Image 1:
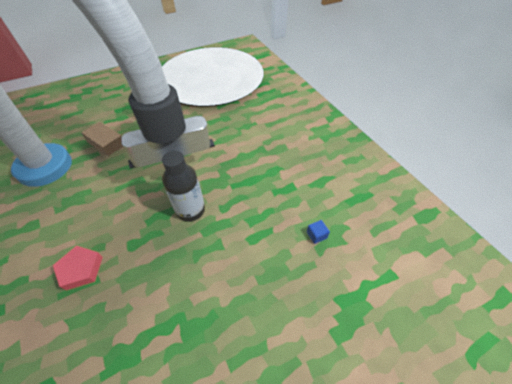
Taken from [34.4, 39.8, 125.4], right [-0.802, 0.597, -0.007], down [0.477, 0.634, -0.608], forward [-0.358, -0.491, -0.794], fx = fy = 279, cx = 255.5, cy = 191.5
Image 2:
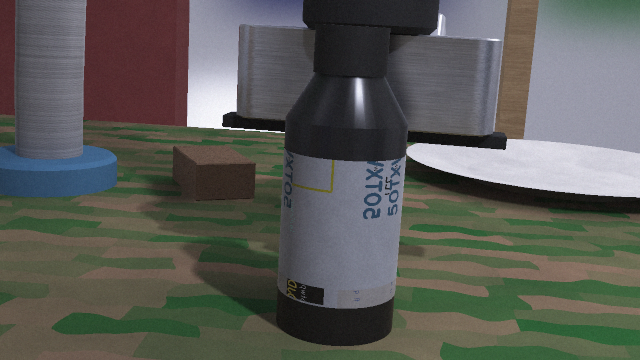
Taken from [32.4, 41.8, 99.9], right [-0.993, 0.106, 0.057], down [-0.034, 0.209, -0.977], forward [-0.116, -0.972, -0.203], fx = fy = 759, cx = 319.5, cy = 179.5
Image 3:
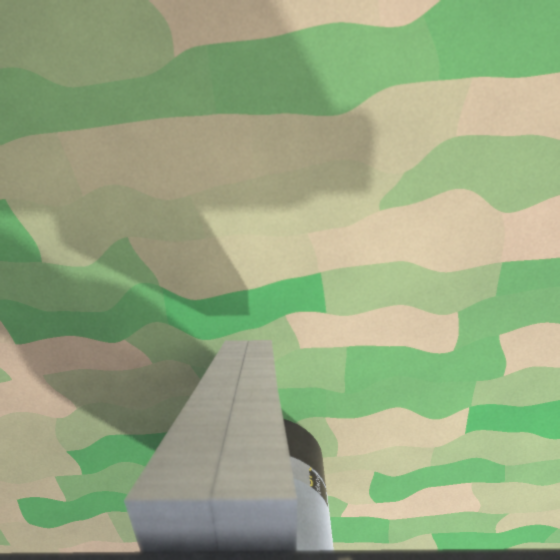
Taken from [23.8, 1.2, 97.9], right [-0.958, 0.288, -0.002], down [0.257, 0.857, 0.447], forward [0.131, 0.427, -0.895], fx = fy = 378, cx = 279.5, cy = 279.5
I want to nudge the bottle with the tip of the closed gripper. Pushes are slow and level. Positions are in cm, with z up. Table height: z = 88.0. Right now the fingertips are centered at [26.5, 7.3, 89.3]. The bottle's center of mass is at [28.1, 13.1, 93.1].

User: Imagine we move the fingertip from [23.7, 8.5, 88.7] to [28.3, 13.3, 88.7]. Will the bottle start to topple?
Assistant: No.
